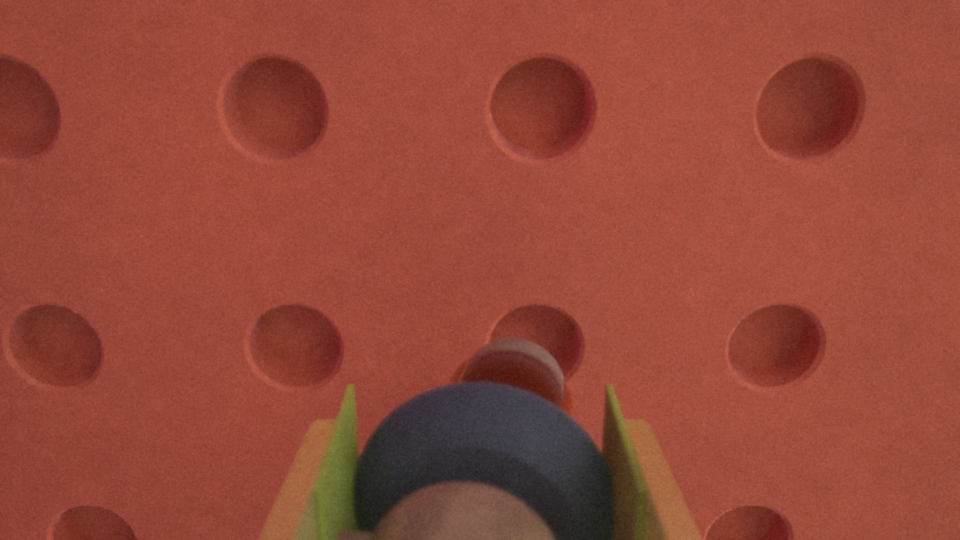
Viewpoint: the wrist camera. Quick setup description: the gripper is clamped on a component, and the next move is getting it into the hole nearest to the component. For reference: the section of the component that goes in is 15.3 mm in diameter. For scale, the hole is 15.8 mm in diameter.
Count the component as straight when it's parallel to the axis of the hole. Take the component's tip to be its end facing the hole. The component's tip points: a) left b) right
b

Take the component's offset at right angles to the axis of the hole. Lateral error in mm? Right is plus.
-3.9 mm

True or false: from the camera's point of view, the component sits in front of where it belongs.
True

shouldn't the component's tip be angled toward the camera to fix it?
yes
